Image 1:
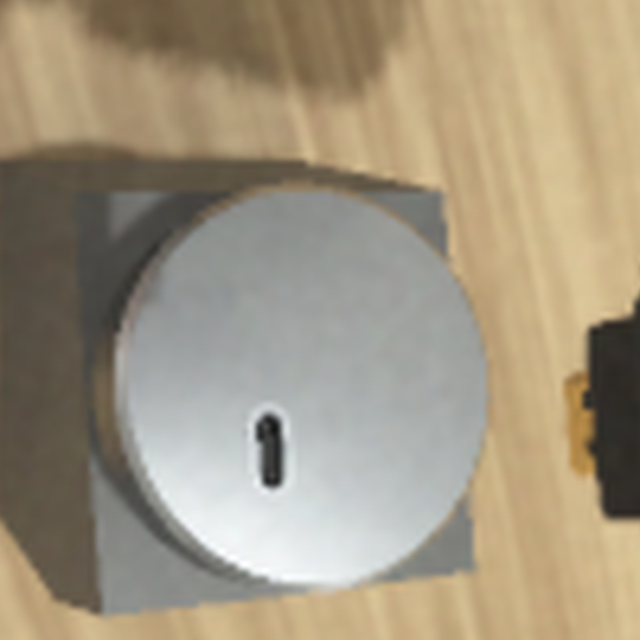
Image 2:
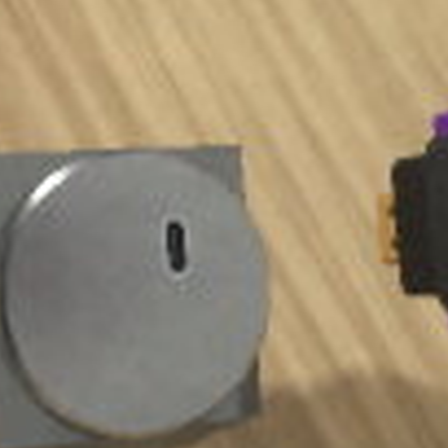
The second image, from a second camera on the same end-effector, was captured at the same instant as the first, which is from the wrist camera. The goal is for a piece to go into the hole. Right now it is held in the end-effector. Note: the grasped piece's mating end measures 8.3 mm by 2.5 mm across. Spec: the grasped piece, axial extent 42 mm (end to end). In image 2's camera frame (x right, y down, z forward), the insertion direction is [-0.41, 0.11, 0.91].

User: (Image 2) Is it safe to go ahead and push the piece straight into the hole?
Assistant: Yes. It's lined up and straight, so slide it straight in.
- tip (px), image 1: [578, 425]
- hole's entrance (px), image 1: [271, 451]
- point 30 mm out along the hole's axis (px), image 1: [384, 442]
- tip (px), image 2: [385, 229]
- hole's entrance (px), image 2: [176, 246]
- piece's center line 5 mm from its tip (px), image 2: [411, 226]
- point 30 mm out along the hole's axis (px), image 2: [253, 240]
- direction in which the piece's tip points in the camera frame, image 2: [-0.41, 0.11, 0.90]
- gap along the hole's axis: 64 mm
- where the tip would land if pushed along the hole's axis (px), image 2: [175, 247]
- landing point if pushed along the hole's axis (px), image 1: [271, 450]
